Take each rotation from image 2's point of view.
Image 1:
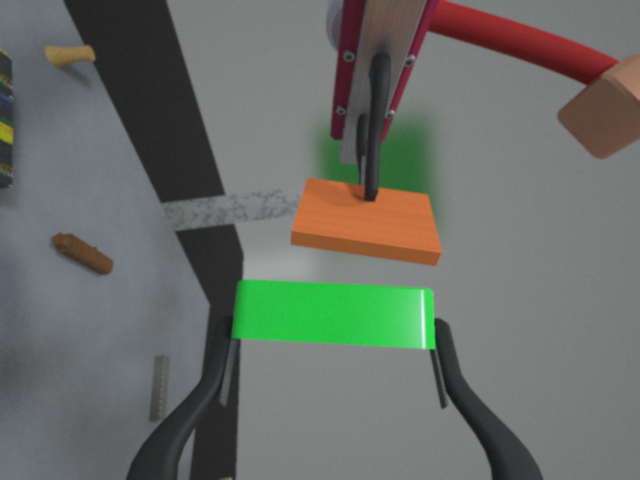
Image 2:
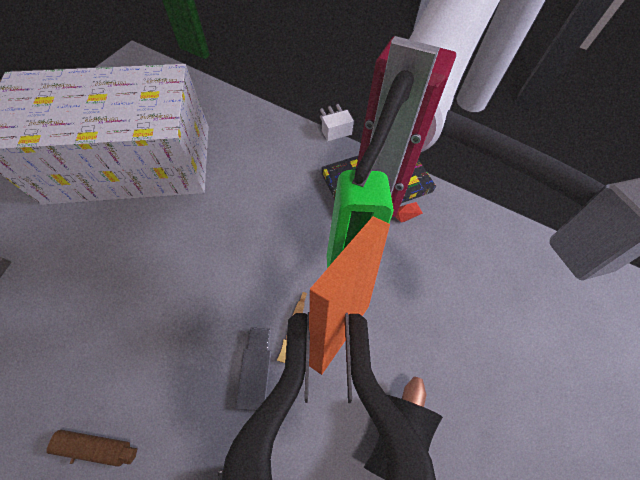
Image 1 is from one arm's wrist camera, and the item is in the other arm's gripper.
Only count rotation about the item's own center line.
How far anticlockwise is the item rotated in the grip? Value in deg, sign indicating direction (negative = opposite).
-1.6
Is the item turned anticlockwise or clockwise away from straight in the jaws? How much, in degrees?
Clockwise, 1.6°
